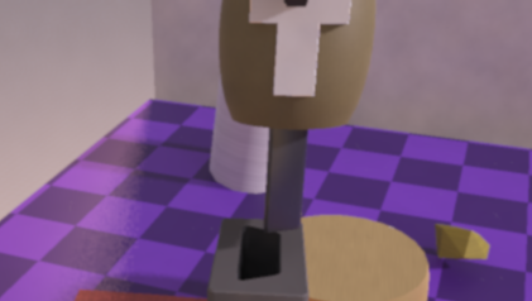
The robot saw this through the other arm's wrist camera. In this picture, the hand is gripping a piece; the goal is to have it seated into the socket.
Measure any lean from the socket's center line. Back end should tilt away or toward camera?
toward

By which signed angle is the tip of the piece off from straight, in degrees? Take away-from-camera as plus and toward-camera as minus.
-2.8°

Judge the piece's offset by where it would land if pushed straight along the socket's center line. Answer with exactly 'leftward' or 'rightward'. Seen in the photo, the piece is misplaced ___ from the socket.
rightward

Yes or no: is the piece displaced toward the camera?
No
